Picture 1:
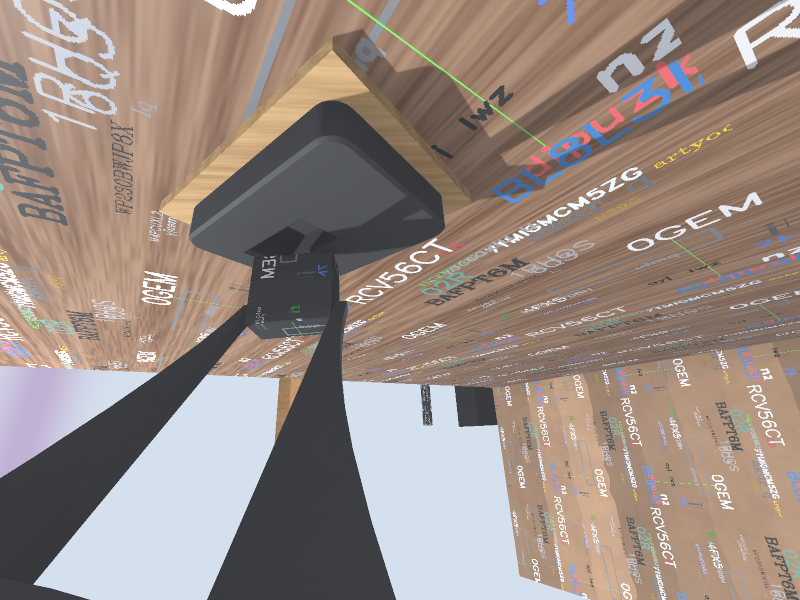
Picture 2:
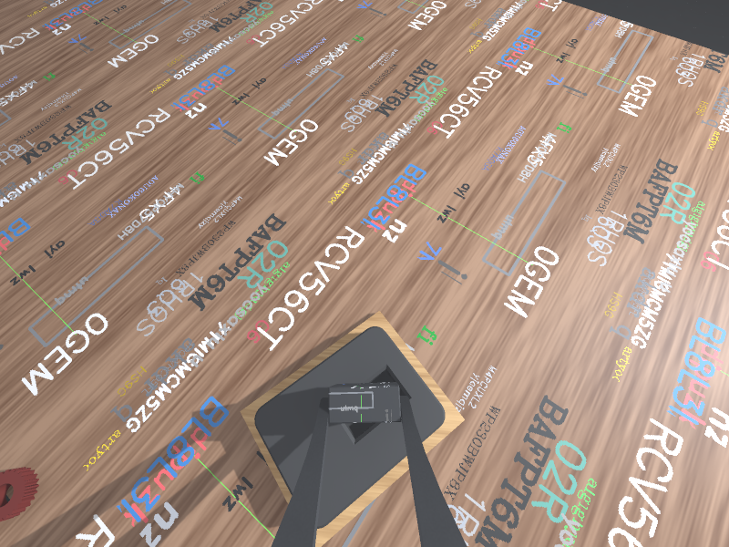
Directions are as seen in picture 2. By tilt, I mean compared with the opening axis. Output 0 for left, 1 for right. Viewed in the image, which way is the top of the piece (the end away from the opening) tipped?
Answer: 0
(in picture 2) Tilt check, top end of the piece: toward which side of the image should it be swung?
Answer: Right
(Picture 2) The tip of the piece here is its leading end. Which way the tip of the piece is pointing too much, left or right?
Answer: It points too much to the right.
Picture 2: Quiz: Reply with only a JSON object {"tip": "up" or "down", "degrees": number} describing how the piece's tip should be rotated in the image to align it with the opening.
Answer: {"tip": "down", "degrees": 6.6}
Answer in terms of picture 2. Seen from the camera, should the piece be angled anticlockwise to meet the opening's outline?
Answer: Yes
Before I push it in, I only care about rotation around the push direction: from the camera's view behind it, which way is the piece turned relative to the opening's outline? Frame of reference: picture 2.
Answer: Clockwise
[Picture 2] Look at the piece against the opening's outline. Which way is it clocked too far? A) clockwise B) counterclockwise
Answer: A
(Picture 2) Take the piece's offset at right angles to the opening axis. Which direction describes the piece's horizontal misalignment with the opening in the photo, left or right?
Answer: Left
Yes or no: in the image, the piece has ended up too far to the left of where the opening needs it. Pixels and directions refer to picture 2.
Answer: Yes
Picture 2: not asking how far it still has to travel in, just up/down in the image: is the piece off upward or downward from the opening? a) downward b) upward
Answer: b
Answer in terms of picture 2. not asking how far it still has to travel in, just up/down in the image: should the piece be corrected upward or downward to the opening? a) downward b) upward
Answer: a
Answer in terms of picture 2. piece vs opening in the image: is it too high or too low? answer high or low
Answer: high
